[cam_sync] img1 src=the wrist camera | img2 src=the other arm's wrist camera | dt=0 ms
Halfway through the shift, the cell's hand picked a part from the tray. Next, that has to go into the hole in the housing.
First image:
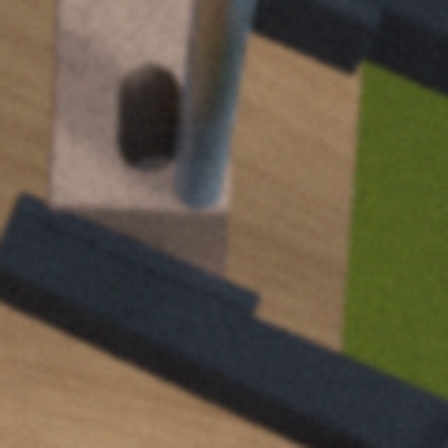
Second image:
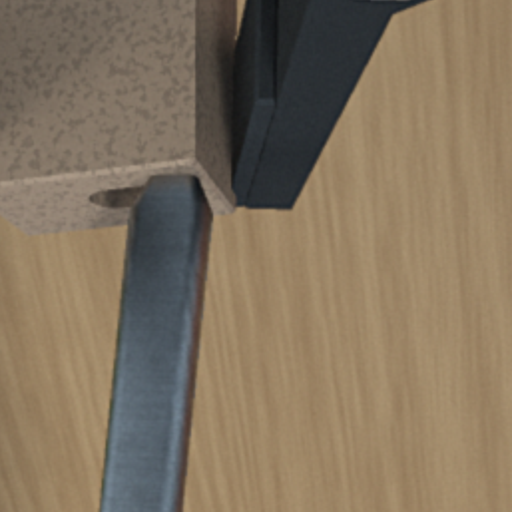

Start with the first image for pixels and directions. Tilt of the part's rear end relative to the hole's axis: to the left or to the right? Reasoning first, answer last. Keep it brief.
Leading end at (198, 178)
30 mm back along its center line: (213, 65)
If it were straight, that would be at (196, 90)
The difference has a component of 18.4 px to the right
At about 10.23 px/mm, that's 18.4 / 10.23 = 1.8 mm
Its rear end leans asin(1.8 / 30) = 3° that way, so its leading end points to the left
So: Right
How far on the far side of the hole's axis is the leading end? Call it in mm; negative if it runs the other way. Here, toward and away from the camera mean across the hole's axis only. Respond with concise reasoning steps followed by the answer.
The first image: leading end at (198, 178), hole at (149, 118)
The second image: leading end at (174, 179), hole at (136, 196)
Let g be the gap along the axis, d the offset away from the first image's camera, and s the offset to the right in the first image
s ≈ 5.0 mm
In the first image it looks -6.8 mm out along the axis: 0.3 g + 0.95 d - 0.03 s = -6.8
In the second image it looks -1.9 mm out along the axis: 0.95 g + 0.13 d - 0.29 s = -1.9
Solving: g = 0.5 mm, d = -7.2 mm
So: -7.2
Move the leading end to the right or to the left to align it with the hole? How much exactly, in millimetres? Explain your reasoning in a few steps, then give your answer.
Leading end at (198, 178), hole at (149, 118)
Gap along the axis ≈ 0.4 mm
Pushed straight in, it lands at (198, 179)
Its miss has a component of 45.5 px to the right
Scale that way ≈ 9.02 px/mm
Offset = 45.5 / 9.02 = 5.0 mm
So: 5.0 mm left
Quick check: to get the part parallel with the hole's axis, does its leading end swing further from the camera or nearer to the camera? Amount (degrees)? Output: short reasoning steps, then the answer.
Leading end at (198, 178)
30 mm back along its center line: (213, 65)
If it were straight, that would be at (196, 90)
The difference has a component of 25.0 px further from the camera
At about 10.01 px/mm, that's 25.0 / 10.01 = 2.5 mm
Its rear end leans asin(2.5 / 30) = 5° that way, so its leading end points nearer to the camera
So: 5° further
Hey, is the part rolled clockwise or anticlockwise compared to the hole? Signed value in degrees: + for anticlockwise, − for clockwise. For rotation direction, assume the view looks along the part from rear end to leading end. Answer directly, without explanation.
1
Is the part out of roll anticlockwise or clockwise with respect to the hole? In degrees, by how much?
1° anticlockwise
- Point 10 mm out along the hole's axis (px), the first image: (146, 89)
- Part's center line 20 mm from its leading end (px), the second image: (157, 345)
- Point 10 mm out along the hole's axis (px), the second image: (136, 276)
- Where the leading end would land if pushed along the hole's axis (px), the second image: (174, 175)
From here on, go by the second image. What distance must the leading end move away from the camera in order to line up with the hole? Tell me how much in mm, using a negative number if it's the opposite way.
7.4
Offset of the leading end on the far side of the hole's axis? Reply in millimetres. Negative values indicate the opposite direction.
-7.4
